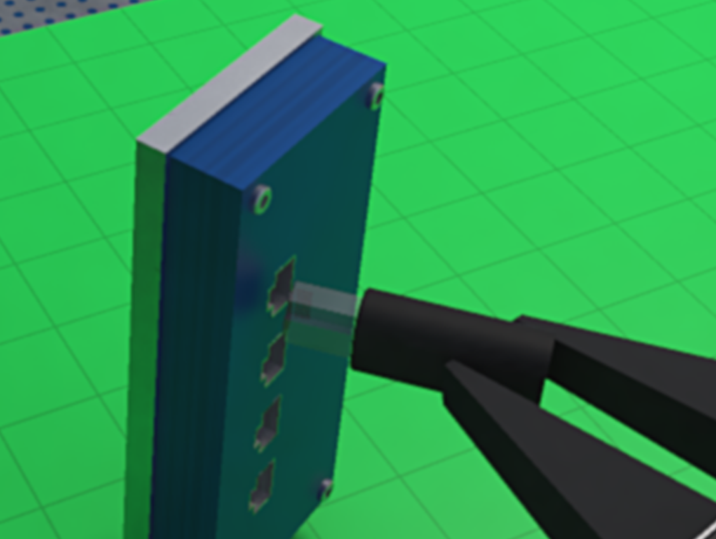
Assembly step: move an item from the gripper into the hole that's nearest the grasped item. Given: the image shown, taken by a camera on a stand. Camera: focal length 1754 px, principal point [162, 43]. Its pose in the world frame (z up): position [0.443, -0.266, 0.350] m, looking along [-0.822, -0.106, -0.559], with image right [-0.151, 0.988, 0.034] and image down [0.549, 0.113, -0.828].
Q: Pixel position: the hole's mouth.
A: [283, 286]
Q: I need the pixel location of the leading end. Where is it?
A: [289, 311]
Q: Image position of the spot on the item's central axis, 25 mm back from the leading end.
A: [404, 339]
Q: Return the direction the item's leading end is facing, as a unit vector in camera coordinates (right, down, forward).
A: [-0.95, -0.20, 0.24]
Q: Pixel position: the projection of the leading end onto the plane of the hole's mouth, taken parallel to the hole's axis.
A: [270, 301]
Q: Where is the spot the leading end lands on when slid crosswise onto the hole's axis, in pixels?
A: [302, 295]
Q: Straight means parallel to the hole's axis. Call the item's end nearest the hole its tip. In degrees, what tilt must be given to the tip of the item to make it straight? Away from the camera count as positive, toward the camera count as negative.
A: +13°
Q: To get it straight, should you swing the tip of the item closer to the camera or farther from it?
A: farther
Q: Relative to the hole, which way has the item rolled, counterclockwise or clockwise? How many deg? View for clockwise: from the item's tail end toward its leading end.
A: clockwise, 2 degrees
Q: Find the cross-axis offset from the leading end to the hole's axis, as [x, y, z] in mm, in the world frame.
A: [-4.4, 2.3, 0.9]
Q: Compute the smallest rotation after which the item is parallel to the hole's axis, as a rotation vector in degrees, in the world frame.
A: [0, 0, -18]
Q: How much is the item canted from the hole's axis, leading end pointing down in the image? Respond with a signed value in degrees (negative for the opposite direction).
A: 13
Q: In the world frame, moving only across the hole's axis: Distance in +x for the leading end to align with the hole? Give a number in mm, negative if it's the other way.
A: -4.4
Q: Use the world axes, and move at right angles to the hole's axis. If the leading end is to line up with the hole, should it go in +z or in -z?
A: +z
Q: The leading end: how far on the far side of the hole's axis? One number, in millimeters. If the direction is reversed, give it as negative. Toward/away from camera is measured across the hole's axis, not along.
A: -2.9
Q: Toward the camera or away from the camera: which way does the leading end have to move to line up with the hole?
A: away
